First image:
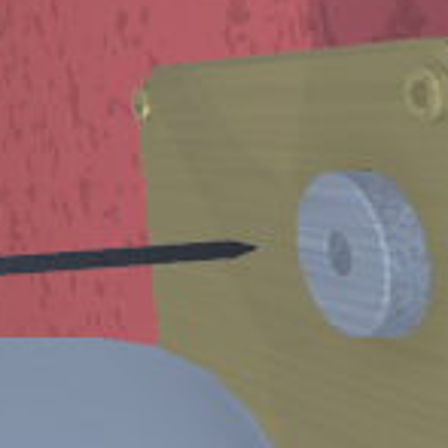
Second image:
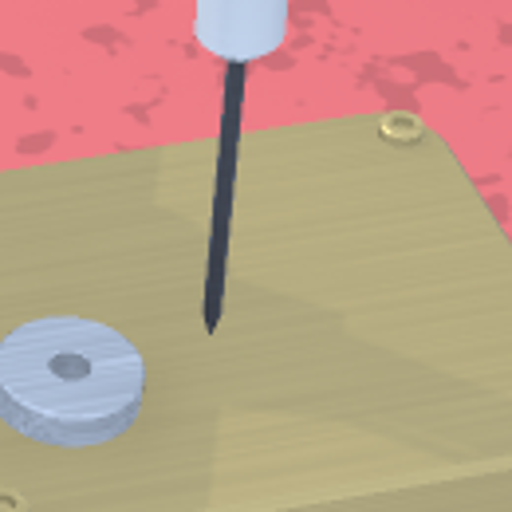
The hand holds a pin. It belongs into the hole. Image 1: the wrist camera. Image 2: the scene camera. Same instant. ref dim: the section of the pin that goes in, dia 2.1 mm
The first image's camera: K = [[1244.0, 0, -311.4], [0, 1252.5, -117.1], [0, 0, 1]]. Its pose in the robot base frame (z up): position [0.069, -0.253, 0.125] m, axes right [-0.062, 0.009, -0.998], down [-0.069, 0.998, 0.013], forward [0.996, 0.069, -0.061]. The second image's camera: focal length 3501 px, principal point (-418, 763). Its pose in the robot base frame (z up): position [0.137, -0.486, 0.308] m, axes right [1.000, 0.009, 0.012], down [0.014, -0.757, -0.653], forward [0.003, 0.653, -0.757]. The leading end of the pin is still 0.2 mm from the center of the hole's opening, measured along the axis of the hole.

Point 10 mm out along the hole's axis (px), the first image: (244, 256)
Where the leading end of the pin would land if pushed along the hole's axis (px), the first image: (258, 247)
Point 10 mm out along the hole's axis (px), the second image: (81, 295)
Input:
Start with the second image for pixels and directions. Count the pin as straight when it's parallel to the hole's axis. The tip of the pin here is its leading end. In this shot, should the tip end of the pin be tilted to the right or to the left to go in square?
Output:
It should be tilted to the left.
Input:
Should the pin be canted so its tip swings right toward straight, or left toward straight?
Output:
Left
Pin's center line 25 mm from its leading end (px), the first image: (52, 262)
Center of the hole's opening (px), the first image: (337, 253)
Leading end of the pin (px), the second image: (210, 334)
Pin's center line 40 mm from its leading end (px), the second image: (239, 35)
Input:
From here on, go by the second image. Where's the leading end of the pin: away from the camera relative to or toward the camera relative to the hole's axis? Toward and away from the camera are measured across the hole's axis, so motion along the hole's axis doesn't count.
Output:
Away
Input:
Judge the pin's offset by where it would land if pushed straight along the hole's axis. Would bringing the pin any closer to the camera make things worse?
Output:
No
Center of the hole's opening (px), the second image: (70, 364)
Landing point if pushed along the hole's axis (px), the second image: (209, 335)
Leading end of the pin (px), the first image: (257, 247)
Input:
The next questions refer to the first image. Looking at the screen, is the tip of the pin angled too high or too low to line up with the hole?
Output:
Too high
